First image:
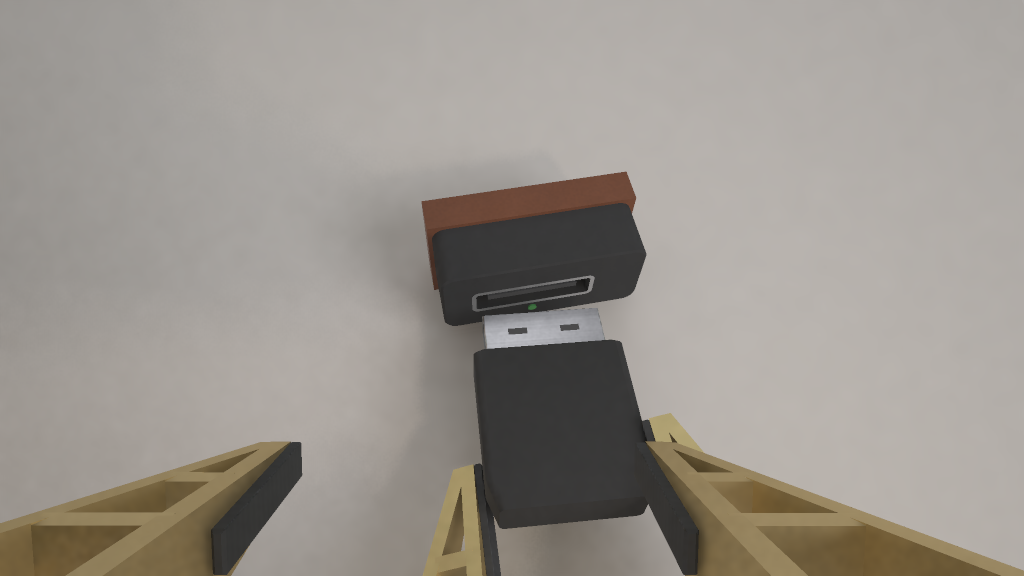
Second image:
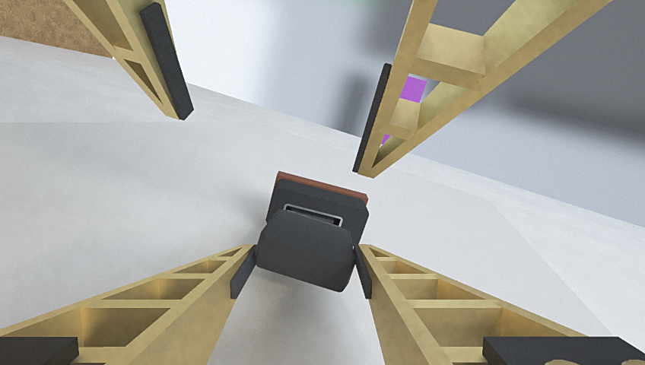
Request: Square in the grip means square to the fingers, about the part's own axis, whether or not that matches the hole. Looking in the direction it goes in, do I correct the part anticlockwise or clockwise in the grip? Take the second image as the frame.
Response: anticlockwise
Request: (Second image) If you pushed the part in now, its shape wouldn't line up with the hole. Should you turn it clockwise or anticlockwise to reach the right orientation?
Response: Turn it anticlockwise.
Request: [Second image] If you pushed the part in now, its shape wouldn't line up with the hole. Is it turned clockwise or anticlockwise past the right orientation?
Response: It's turned clockwise past it.
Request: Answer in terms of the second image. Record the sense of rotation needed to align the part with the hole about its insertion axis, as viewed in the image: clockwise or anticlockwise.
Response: anticlockwise
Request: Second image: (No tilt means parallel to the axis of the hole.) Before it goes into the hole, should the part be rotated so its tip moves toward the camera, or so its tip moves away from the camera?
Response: It should be rotated so its tip moves toward the camera.
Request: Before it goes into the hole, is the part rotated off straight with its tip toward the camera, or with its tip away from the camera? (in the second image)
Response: It's rotated with its tip away from the camera.
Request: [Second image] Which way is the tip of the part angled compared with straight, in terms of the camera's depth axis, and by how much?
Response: Away from the camera, 9°
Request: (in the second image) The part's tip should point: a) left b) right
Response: a
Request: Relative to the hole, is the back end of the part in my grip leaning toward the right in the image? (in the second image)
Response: No
